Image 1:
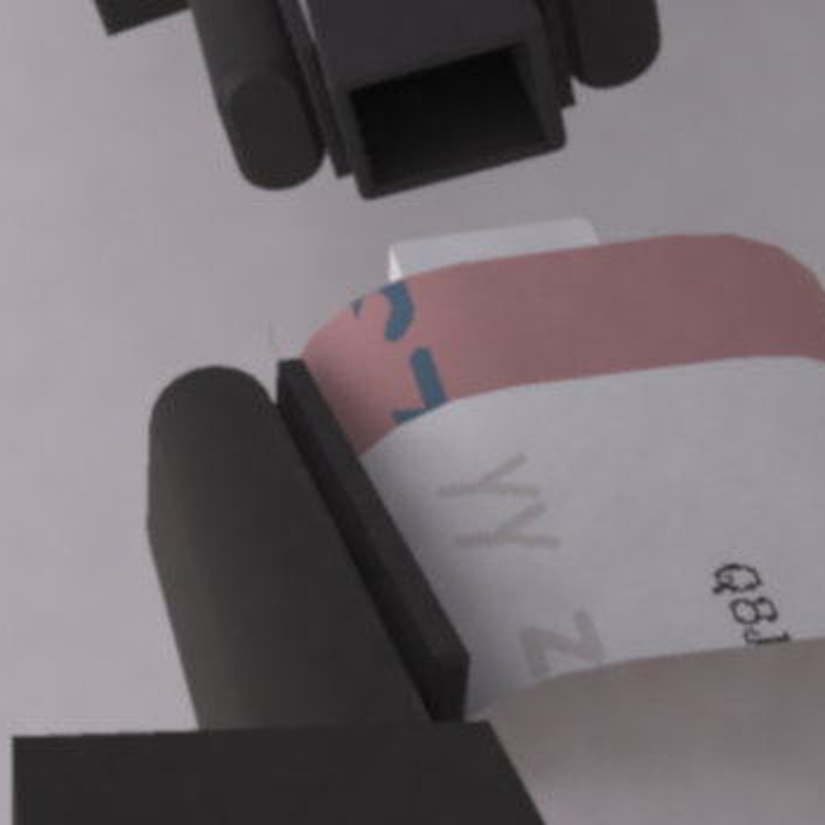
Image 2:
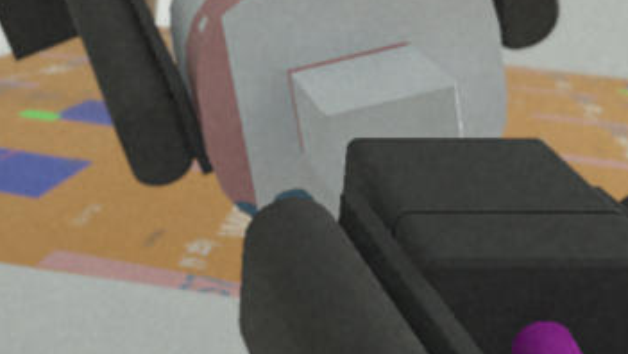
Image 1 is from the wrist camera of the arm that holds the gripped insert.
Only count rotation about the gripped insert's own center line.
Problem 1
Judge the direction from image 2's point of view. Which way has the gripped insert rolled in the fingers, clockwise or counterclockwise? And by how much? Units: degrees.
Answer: Clockwise, 8 degrees
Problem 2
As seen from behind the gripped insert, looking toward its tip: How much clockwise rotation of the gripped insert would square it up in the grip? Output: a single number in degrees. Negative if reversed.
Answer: 8
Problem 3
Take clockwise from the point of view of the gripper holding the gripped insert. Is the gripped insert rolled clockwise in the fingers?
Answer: No
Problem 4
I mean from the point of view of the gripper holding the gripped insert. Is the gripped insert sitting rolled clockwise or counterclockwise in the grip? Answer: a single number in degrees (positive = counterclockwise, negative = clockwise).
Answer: 8
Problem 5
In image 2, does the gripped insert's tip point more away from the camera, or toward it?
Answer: Toward
